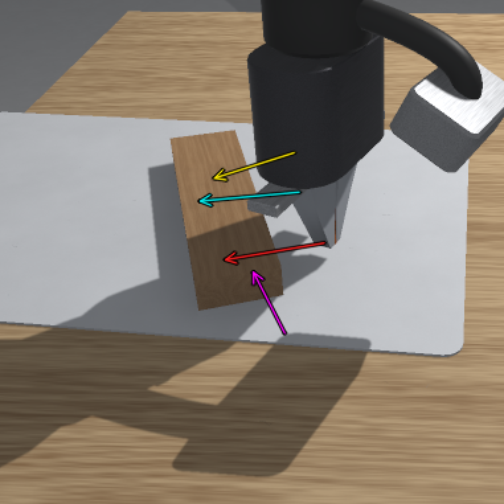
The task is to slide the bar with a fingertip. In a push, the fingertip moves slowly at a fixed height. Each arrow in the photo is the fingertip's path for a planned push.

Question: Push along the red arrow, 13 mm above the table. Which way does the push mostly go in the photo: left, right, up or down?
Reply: left

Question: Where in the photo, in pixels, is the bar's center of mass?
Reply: (219, 206)

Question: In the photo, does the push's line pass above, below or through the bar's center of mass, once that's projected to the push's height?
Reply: Below it

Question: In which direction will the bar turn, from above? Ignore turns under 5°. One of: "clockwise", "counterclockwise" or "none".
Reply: clockwise
